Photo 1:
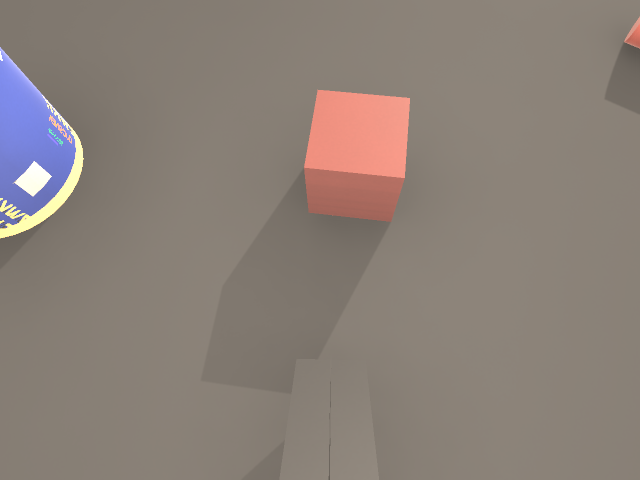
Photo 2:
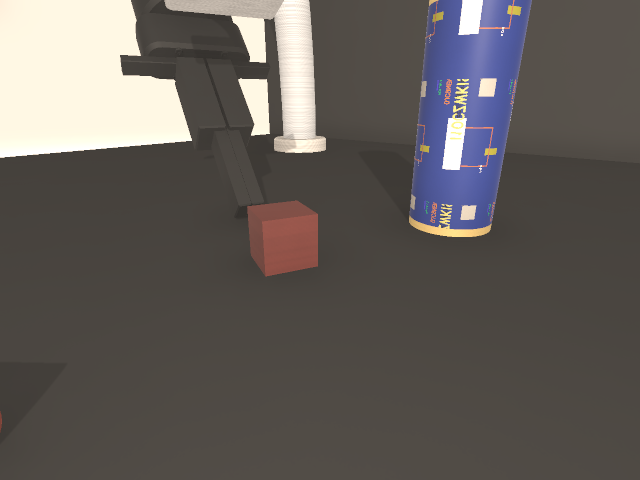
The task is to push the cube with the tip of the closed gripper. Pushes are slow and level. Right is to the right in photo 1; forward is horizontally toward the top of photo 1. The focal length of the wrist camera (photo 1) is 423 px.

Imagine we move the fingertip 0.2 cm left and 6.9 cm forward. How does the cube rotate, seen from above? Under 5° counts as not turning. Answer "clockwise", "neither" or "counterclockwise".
clockwise
